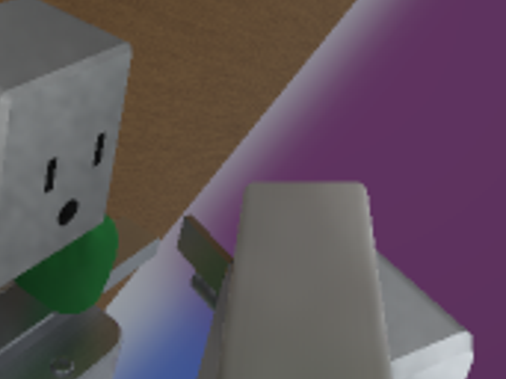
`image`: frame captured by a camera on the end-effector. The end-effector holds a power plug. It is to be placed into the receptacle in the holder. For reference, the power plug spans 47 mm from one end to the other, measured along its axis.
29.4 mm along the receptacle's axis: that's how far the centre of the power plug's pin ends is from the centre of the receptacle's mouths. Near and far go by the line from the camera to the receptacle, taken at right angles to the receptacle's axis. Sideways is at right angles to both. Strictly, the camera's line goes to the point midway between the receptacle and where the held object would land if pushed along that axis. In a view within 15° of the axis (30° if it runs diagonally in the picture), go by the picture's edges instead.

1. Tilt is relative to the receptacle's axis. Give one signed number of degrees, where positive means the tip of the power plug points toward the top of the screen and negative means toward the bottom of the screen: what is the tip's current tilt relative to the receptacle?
14
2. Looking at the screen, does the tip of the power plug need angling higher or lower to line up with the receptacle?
Lower
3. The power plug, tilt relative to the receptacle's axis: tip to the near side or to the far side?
far side
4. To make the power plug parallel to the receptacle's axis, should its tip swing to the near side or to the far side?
near side
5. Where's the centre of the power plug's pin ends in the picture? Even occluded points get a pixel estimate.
(208, 247)
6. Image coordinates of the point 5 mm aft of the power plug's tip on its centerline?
(224, 265)
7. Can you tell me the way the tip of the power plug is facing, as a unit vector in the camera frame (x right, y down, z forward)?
[-0.61, -0.41, 0.67]
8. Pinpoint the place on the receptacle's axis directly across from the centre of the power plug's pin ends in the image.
(202, 260)
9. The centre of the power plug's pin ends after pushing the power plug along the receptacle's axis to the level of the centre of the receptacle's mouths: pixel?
(77, 173)
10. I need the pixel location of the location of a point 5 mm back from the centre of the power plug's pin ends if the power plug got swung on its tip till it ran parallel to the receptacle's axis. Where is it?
(232, 261)
